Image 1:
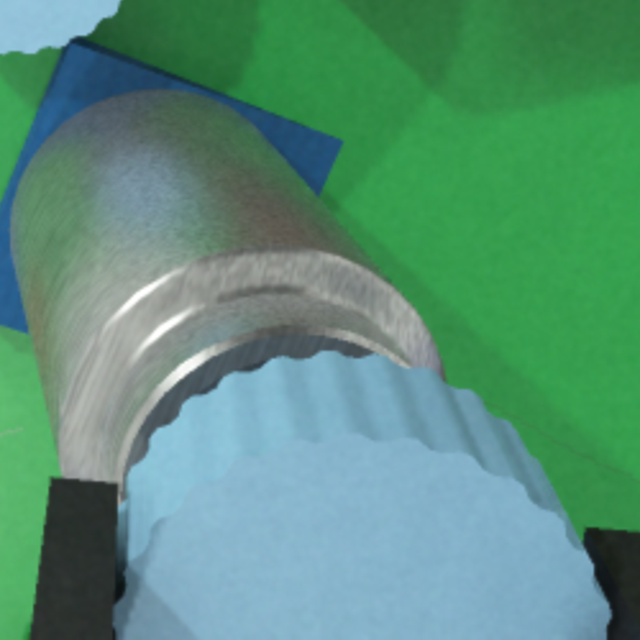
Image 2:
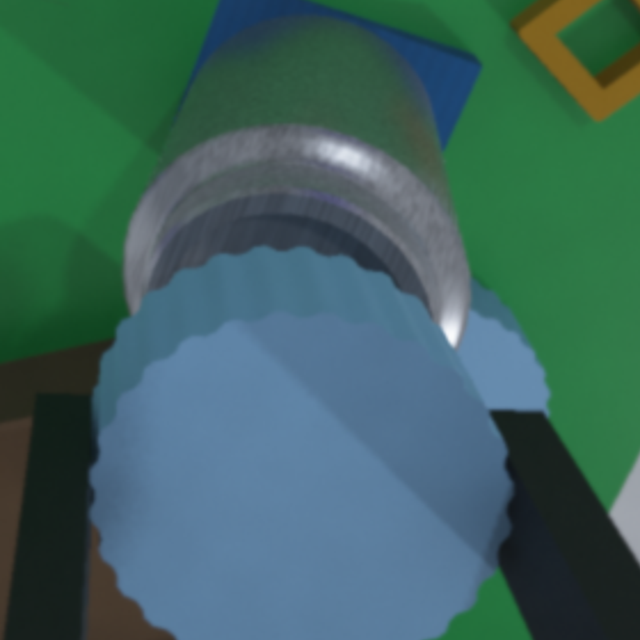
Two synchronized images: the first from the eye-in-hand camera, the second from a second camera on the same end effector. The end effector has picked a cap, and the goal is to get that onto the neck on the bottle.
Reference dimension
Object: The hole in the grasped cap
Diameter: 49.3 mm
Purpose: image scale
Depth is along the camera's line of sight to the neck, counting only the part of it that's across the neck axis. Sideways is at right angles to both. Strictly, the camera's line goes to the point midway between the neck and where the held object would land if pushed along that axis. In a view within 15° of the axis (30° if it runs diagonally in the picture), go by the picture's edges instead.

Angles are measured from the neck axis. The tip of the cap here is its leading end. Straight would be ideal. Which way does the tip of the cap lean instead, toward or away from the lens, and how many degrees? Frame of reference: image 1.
Away from the lens, 5°

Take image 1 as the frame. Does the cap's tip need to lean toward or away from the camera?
It needs to lean toward the camera.

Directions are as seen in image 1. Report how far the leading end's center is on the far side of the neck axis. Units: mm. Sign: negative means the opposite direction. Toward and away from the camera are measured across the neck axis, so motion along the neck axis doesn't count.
-3.3

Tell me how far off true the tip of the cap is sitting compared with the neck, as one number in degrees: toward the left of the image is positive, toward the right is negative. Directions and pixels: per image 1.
-9°

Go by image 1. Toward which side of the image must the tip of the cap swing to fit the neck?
Left
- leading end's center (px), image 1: (334, 554)
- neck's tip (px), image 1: (285, 487)
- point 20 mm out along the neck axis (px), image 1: (330, 576)
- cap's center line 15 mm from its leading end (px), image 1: (351, 633)
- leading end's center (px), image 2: (277, 417)
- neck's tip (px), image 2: (284, 326)
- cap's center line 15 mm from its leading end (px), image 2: (292, 481)
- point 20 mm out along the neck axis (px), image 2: (277, 391)
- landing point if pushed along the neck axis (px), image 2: (285, 346)
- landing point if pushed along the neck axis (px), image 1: (286, 463)

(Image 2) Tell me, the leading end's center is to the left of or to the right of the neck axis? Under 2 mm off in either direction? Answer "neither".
neither

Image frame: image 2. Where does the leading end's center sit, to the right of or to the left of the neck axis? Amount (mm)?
right, 0.4 mm

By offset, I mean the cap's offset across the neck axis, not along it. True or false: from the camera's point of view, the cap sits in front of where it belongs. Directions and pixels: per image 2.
False
